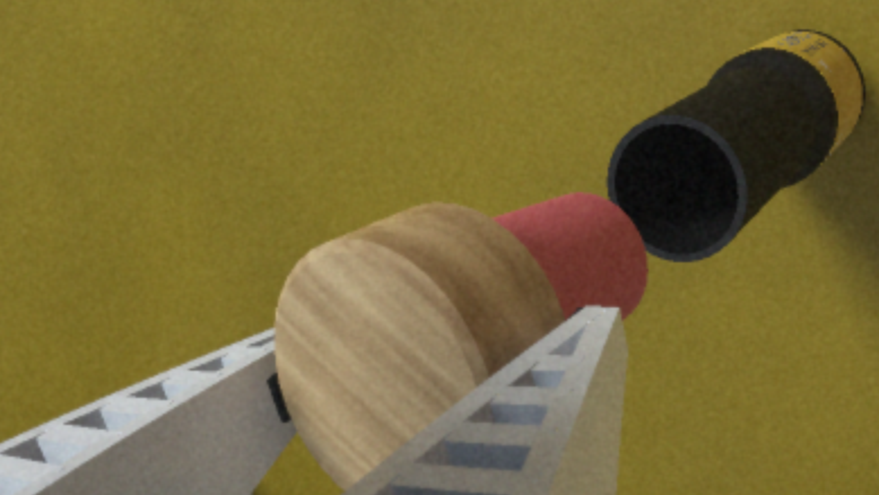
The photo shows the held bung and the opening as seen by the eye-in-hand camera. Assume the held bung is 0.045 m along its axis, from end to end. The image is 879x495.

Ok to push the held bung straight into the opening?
Not yet. Tilt the held bung's tail end 3.4° to the right and 4.0° toward the bottom of the picture, pivoting on its leading end. Then guide it straight in.
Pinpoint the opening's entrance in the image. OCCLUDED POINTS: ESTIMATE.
[675, 190]
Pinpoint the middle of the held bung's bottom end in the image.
[587, 260]
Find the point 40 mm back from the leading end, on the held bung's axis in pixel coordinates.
[398, 375]
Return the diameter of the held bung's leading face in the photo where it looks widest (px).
138 px
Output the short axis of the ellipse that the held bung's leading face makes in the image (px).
112 px
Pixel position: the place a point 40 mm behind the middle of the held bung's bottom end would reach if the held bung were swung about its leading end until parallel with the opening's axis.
[423, 402]
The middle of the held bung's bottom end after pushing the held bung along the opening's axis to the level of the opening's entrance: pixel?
[675, 190]
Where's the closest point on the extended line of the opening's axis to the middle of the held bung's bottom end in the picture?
[587, 260]
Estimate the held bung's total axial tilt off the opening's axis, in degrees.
5.2°
